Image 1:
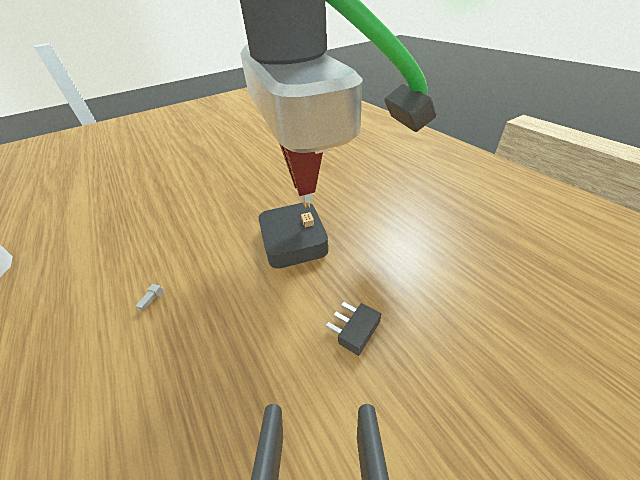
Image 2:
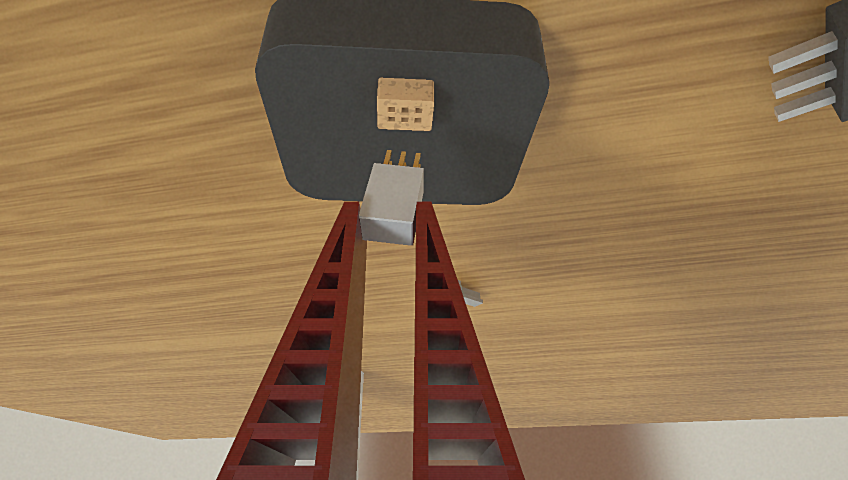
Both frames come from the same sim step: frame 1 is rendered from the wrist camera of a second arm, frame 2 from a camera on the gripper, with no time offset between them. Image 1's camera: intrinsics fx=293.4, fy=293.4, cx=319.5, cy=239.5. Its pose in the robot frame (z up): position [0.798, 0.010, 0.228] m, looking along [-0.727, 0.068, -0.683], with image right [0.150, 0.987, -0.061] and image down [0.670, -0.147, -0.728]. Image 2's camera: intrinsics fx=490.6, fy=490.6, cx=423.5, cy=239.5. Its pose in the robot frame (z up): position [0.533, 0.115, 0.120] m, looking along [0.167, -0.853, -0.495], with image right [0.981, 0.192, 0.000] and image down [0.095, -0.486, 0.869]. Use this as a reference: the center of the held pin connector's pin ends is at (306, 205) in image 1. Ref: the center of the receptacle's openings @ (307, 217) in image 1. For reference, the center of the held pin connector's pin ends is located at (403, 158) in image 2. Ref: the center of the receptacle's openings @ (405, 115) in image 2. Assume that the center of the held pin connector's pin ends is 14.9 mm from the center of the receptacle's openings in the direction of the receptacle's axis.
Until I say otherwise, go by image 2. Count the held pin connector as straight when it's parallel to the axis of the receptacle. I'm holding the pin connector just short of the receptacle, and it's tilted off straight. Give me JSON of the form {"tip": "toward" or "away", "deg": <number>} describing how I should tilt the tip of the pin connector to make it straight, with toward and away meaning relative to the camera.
{"tip": "toward", "deg": 8}
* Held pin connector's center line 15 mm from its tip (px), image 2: (393, 203)
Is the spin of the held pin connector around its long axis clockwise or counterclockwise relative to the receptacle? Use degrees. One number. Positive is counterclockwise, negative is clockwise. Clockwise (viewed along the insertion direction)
3
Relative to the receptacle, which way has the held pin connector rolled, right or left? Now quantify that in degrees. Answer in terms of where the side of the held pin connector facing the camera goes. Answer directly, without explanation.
Left, 3 degrees
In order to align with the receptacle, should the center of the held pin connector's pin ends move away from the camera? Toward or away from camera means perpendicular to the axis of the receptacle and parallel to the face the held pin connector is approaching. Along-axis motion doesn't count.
Yes
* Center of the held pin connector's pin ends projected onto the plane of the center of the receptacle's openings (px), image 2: (405, 113)
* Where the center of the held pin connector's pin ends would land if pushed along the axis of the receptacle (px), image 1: (308, 216)
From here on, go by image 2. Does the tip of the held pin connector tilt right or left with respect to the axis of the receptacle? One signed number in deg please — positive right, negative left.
8
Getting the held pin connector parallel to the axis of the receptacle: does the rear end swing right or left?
Right
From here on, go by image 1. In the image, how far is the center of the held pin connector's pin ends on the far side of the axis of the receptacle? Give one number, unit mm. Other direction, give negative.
0.2
